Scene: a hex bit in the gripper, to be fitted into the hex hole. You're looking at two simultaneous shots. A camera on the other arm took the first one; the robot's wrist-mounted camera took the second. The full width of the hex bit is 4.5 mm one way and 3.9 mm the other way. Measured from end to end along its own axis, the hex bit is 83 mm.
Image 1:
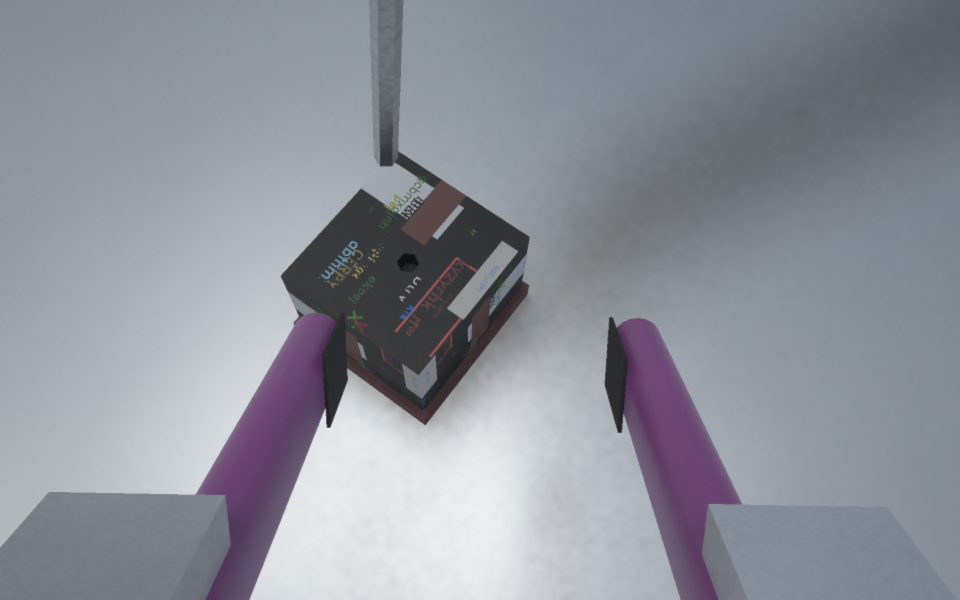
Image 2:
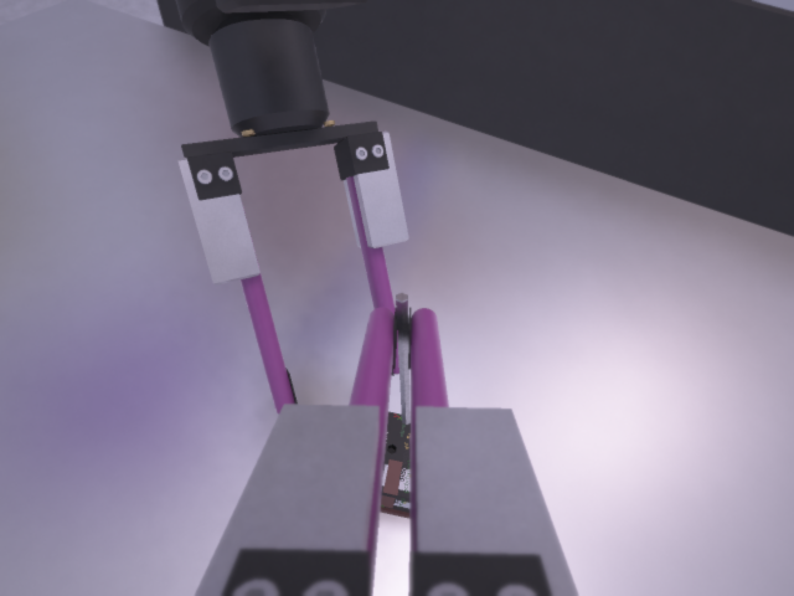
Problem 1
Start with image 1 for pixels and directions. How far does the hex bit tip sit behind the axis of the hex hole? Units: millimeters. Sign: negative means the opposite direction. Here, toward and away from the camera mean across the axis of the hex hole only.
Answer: 2.3
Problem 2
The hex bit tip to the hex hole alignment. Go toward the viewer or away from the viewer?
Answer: Toward
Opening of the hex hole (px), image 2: (392,448)
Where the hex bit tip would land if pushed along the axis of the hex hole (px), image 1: (399,254)
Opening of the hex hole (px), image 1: (407,262)
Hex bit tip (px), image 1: (385,157)
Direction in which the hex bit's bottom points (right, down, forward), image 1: [-0.11, 0.27, 0.96]
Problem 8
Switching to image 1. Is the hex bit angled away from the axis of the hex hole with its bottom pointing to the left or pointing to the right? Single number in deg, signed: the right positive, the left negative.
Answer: -3.5
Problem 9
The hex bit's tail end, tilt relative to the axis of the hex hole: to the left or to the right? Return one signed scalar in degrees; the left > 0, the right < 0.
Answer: -3.5
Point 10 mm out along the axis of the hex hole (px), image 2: (393,442)
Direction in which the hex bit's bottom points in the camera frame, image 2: [0.02, 0.67, 0.74]
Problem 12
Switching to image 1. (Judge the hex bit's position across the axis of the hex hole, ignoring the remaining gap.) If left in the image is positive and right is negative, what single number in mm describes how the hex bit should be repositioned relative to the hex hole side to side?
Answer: -1.7 mm
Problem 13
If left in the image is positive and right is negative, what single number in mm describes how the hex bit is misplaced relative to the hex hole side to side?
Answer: +1.7 mm
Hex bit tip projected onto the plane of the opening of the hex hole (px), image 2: (397,450)
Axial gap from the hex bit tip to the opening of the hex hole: 40.3 mm
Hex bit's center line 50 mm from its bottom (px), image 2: (404,356)
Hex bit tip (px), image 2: (406,420)
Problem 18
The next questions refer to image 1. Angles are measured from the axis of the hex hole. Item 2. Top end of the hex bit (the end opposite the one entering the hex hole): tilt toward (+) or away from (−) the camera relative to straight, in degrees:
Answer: 8.3°
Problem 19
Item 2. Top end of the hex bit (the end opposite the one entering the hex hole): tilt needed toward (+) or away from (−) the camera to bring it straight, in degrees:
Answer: -8.3°
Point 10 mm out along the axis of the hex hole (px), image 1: (405,242)
